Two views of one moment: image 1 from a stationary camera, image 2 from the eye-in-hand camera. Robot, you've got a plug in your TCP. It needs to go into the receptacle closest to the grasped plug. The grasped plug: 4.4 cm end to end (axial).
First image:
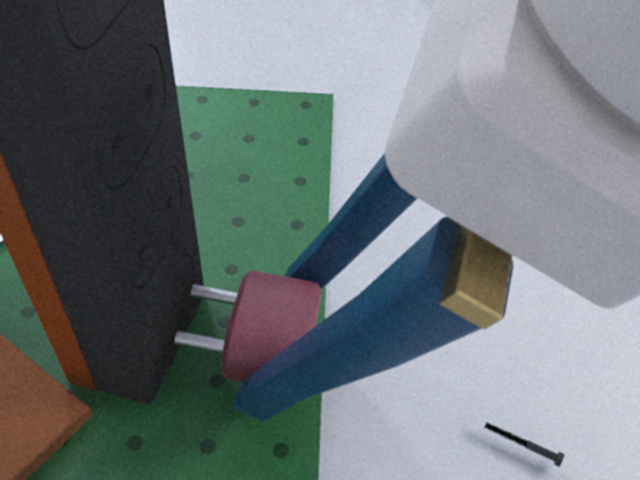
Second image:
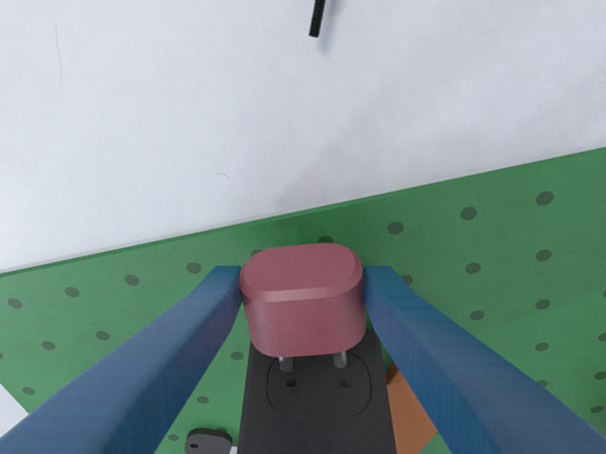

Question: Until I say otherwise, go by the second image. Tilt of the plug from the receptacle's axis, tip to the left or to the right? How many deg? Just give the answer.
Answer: right, 6°

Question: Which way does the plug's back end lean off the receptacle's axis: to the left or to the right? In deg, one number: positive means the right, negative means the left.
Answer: -6

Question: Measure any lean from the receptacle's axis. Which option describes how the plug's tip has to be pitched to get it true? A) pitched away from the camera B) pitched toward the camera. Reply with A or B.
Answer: A

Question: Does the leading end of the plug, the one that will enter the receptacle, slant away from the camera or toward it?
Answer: toward

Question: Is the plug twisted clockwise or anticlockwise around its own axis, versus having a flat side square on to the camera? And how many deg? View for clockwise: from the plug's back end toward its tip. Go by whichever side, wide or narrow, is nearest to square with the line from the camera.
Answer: clockwise, 5°

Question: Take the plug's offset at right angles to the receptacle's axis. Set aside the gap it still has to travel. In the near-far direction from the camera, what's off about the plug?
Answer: It's too far from the camera.

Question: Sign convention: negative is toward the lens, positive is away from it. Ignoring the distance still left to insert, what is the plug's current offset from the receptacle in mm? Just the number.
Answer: 4
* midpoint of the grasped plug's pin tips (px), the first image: (183,312)
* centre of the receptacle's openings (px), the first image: (172,307)
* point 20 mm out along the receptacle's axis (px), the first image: (229,323)
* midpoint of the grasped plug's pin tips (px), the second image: (313,366)
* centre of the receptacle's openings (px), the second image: (318,381)
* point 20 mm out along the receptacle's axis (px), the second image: (319,342)
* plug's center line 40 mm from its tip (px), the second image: (300,276)
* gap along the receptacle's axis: 3 mm
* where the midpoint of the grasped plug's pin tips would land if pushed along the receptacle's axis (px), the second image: (313,371)
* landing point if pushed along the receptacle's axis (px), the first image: (175,310)

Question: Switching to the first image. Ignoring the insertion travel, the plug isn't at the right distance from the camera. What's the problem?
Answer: It's too far from the camera.

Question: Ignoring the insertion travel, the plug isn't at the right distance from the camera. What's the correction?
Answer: Bring it closer to the camera.
